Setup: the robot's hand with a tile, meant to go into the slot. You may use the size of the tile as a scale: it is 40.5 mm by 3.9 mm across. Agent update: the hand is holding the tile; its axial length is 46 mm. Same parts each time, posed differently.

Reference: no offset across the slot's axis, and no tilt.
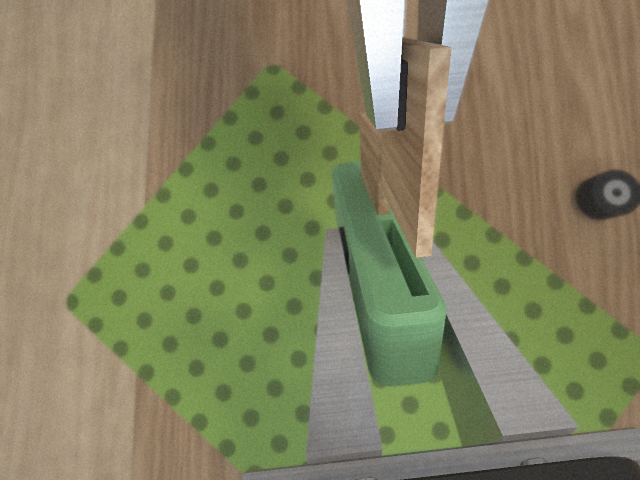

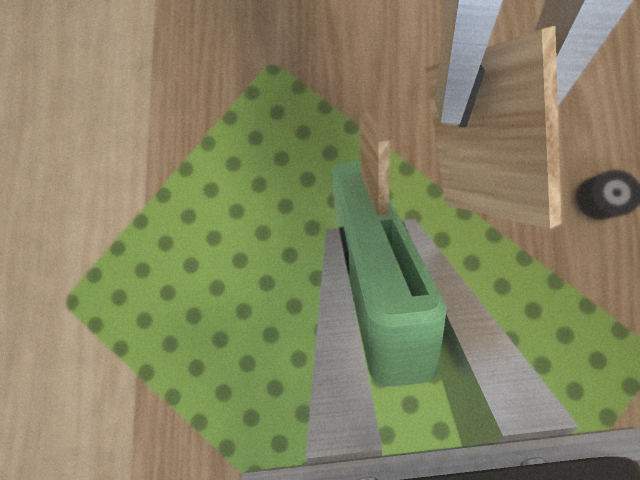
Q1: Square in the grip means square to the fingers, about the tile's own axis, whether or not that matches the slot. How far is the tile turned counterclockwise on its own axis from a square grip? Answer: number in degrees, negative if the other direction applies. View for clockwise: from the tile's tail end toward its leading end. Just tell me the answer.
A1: 26
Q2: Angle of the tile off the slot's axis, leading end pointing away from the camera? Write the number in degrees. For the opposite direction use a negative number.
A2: -8
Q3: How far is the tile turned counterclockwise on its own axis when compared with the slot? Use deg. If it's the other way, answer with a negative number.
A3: 19
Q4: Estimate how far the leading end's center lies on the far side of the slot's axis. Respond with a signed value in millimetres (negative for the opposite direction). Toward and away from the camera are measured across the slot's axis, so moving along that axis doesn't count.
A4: 13.9
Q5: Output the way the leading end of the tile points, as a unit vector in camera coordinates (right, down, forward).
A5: [0.25, 0.91, 0.33]

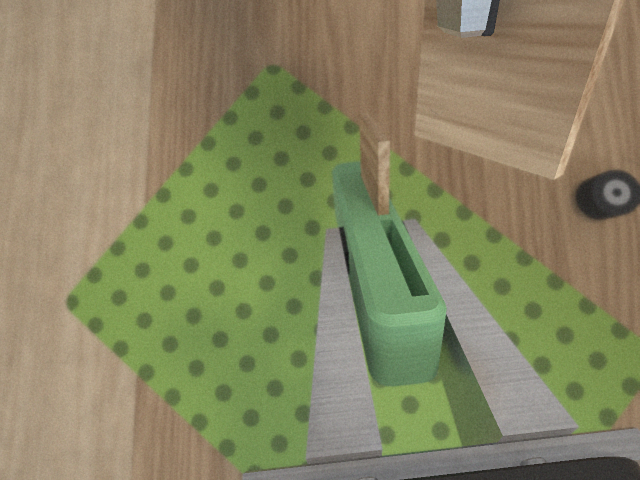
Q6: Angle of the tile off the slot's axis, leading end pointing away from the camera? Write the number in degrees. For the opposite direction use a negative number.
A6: 3
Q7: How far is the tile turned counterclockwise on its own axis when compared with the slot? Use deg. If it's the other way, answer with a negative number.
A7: 31
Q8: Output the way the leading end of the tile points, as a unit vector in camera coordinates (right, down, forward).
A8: [0.08, 0.81, 0.58]

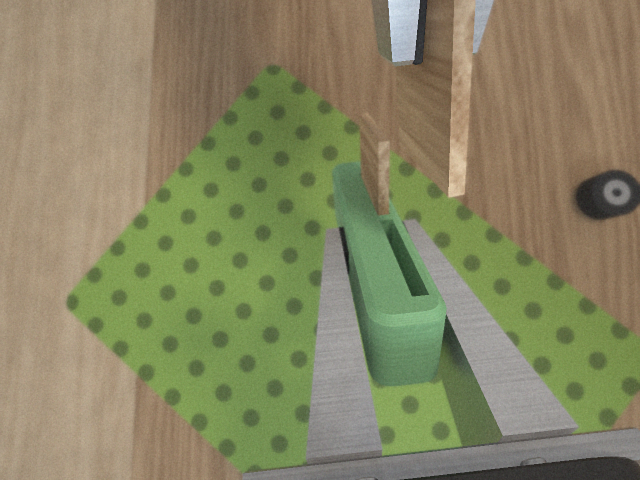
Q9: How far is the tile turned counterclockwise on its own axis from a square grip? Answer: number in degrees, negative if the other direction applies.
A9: 0
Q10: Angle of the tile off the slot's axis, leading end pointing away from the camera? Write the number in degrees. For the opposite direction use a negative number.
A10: 1
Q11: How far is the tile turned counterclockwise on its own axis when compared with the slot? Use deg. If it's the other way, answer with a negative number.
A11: 2
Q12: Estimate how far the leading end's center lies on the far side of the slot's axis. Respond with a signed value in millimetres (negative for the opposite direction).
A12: 5.9
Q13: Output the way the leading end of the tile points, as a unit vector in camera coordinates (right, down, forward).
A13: [0.17, 0.83, 0.54]

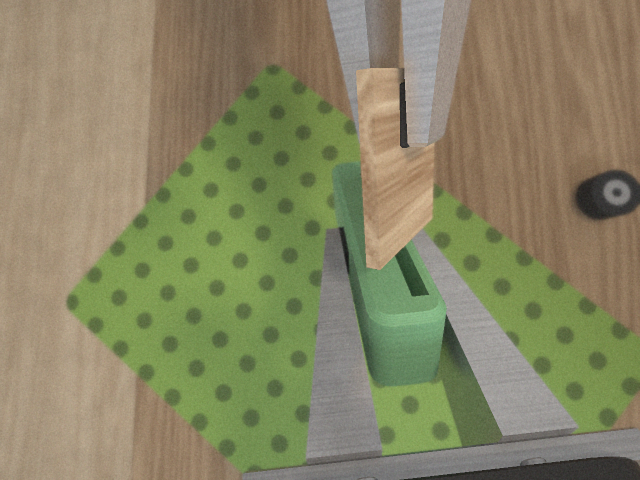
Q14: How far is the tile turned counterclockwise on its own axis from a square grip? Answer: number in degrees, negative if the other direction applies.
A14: 0
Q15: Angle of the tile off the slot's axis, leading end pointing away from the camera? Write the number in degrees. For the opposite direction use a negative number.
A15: -10
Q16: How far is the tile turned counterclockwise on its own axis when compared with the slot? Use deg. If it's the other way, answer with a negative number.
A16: -37
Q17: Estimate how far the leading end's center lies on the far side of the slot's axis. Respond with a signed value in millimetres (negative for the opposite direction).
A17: -3.5
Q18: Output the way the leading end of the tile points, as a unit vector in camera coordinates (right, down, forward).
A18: [0.10, 0.92, 0.38]

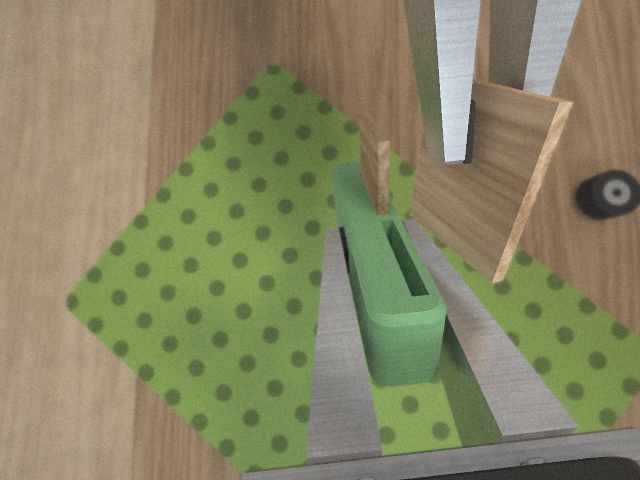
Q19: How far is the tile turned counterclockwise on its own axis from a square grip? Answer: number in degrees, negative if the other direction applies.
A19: 17
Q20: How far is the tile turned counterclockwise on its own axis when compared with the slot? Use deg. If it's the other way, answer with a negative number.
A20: 17
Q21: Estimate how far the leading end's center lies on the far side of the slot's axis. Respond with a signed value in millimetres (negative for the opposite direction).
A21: 5.1
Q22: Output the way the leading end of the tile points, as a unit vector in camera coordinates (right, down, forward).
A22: [-0.03, 0.84, 0.54]

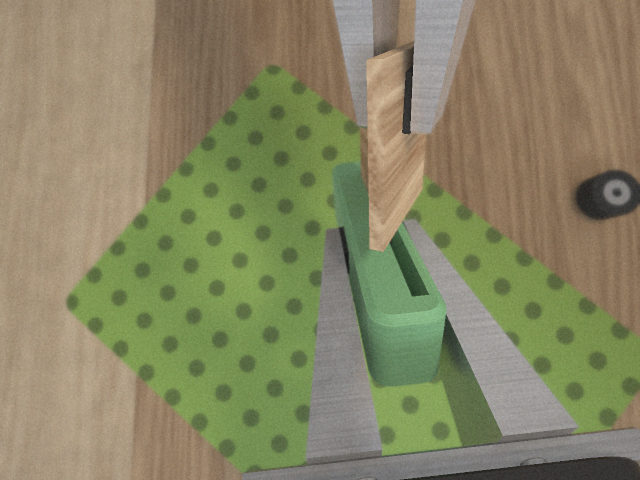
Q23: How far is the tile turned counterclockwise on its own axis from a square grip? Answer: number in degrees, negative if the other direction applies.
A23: 0
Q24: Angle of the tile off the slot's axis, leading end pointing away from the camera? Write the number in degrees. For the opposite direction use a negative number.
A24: 0
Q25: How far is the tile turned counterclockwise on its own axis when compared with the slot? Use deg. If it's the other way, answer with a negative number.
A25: -31
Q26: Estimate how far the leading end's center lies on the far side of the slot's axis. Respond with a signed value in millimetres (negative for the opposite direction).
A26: 4.0
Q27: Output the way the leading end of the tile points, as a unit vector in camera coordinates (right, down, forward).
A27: [0.09, 0.84, 0.54]

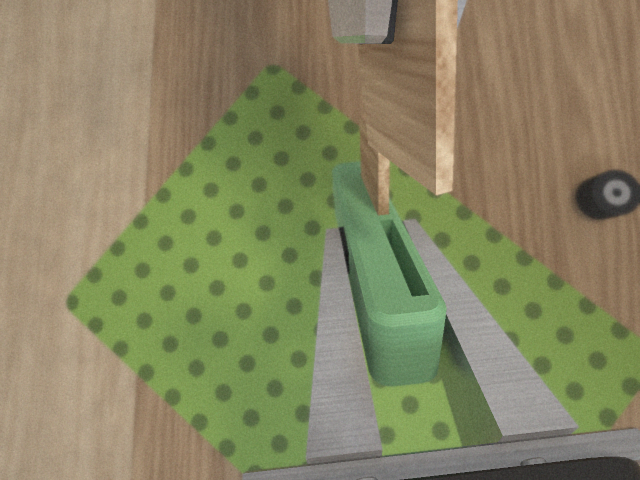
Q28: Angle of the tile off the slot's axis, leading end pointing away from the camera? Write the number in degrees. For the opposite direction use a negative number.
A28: 1
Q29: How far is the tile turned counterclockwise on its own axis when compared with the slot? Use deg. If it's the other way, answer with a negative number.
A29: 10
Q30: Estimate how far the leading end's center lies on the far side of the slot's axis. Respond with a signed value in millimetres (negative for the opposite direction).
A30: -3.2
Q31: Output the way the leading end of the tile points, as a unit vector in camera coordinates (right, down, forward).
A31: [0.18, 0.83, 0.54]
